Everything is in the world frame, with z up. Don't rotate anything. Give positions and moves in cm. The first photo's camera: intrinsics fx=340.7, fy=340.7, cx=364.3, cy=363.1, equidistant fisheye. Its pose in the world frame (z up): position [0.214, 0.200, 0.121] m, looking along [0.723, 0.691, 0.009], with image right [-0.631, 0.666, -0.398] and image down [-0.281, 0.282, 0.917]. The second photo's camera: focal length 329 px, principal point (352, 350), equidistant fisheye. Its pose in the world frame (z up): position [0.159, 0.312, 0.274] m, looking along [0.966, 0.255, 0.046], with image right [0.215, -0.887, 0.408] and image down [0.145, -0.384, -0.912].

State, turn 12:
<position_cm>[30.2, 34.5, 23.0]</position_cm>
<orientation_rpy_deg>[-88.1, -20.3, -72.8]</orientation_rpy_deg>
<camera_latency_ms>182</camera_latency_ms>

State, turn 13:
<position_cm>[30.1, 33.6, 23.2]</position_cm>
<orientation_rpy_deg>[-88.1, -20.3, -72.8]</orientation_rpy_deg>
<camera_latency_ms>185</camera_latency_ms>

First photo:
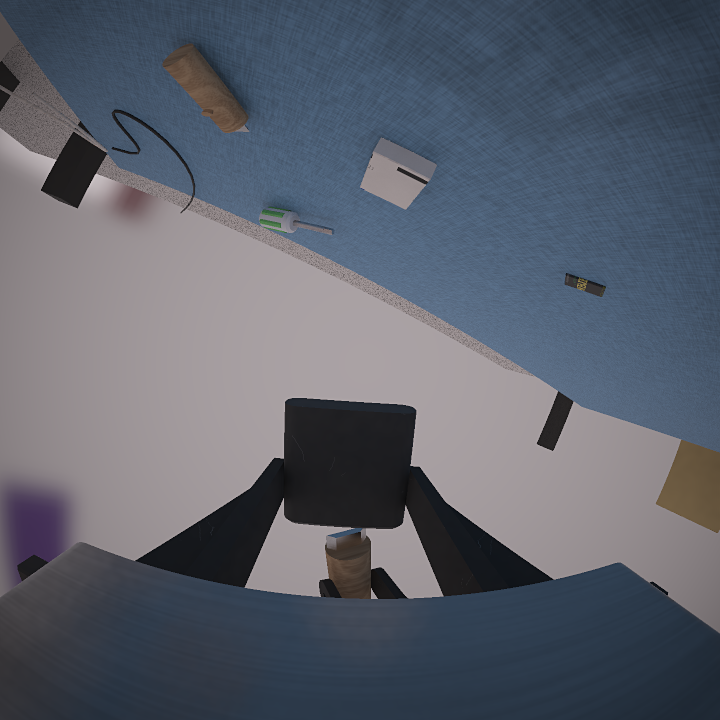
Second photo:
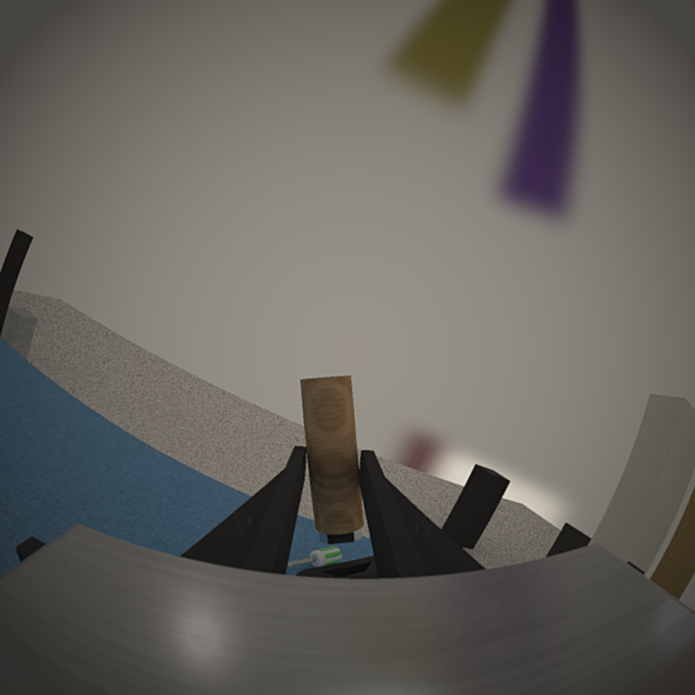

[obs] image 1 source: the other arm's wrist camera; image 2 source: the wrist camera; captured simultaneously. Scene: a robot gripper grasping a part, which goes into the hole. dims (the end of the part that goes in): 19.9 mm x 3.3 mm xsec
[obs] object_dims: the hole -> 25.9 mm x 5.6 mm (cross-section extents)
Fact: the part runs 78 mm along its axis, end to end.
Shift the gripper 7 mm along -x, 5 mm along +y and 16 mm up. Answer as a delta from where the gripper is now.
[-0.7, 0.5, 1.6]
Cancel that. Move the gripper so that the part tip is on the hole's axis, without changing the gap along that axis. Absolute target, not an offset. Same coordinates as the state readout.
[29.6, 32.9, 23.3]
